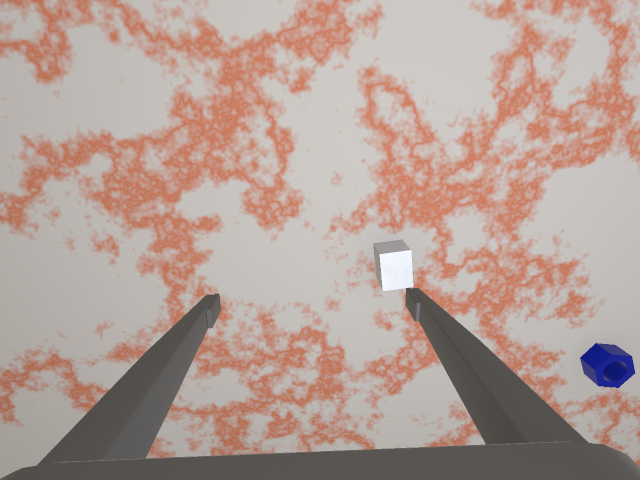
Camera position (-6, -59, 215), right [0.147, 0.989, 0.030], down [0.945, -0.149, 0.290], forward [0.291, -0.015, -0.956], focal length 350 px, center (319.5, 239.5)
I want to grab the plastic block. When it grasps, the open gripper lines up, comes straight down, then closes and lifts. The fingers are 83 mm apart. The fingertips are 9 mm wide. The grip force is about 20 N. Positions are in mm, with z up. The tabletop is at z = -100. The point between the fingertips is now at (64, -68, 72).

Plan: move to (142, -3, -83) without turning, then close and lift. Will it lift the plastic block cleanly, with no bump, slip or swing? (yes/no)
no

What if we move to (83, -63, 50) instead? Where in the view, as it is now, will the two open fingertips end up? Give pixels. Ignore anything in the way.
(247, 312) and (405, 307)

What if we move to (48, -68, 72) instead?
(212, 269) and (402, 263)
